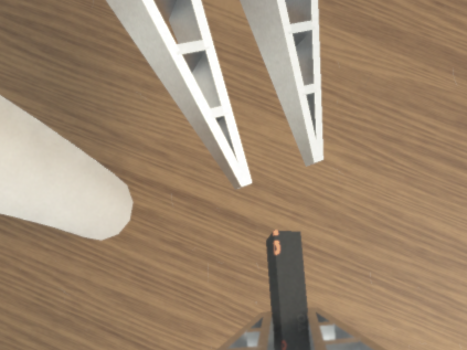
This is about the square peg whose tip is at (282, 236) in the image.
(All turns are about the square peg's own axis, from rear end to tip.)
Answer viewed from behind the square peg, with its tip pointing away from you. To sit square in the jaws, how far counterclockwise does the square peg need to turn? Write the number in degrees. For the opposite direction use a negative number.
21
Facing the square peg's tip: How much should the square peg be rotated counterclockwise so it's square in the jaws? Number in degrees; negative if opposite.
-21
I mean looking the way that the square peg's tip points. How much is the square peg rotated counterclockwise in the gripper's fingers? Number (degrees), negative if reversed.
-21
